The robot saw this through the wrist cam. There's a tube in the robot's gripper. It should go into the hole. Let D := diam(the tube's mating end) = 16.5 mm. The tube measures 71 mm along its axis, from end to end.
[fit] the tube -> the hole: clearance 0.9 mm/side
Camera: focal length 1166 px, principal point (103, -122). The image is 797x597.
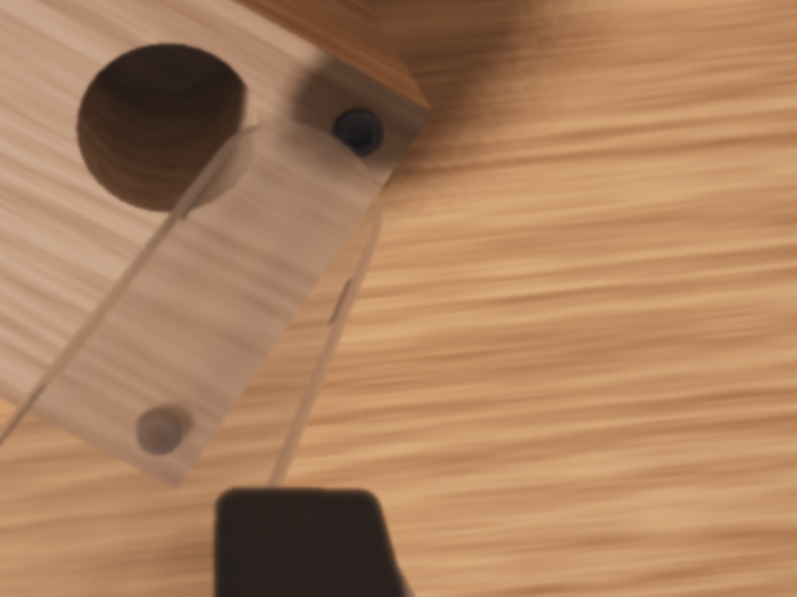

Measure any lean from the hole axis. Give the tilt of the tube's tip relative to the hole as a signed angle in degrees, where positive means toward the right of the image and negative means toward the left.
+21°
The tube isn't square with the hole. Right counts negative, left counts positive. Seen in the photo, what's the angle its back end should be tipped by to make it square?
-21°
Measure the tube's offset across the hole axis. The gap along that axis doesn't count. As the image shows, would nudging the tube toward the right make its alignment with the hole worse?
Yes
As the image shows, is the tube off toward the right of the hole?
Yes
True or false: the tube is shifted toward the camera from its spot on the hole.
False
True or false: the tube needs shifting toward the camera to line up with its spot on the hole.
True
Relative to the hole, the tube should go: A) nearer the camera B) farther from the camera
A
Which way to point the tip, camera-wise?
Toward the camera.
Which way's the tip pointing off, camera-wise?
Away from the camera.
